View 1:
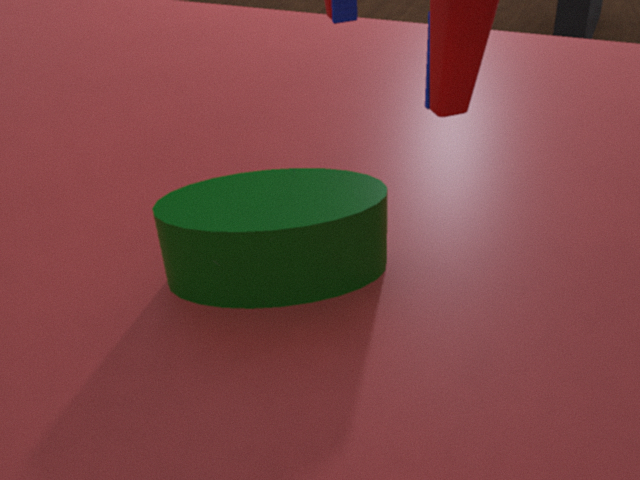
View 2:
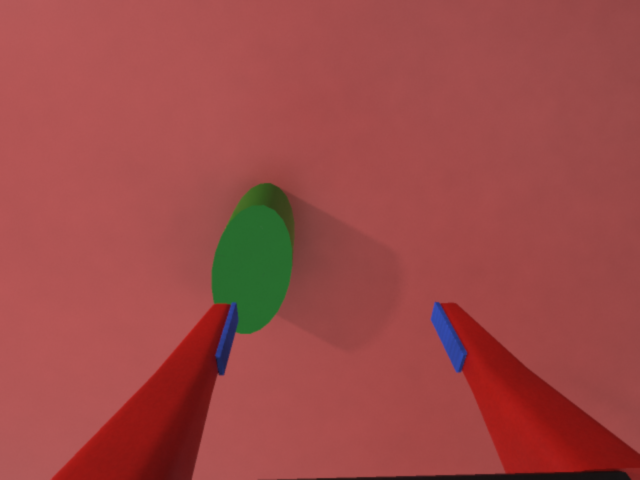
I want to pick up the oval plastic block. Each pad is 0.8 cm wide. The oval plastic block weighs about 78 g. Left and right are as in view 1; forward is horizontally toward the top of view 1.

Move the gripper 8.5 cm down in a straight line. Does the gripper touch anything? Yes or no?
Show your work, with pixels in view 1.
Path of the gripper's tip: [386, 58] to [384, 300]
Height above the table: 9.3 cm to 0.8 cm
After 6.1 cm, a finger hits the oval plastic block at [357, 188].
Answer: Yes
